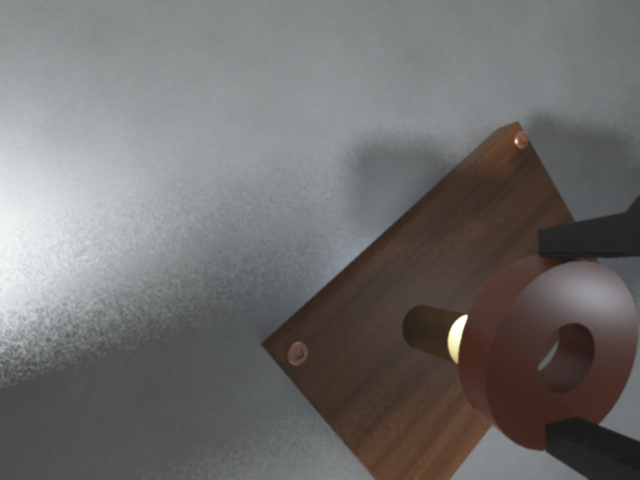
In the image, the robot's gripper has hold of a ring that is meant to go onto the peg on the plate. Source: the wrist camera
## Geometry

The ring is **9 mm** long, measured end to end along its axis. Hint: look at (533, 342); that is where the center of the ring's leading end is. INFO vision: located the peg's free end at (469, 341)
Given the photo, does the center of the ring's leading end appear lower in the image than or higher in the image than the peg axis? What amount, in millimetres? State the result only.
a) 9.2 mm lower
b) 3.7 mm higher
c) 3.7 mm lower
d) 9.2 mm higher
b
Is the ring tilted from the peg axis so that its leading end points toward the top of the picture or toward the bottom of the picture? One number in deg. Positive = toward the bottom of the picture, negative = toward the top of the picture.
-10.2
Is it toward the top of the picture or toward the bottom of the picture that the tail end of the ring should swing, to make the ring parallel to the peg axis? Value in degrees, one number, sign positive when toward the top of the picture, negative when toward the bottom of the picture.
10.2
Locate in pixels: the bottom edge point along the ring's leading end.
(503, 426)
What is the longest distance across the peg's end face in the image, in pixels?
53 px
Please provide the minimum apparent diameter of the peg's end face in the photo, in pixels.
41 px
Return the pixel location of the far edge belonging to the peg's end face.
(489, 346)
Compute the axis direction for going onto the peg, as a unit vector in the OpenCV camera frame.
[-0.37, 0.03, 0.93]
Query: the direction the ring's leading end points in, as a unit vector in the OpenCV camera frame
[-0.31, -0.14, 0.94]
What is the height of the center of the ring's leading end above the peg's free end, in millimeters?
18.8 mm
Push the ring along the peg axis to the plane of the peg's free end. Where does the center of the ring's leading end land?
(473, 327)
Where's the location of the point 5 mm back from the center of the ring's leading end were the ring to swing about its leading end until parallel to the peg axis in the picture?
(553, 347)
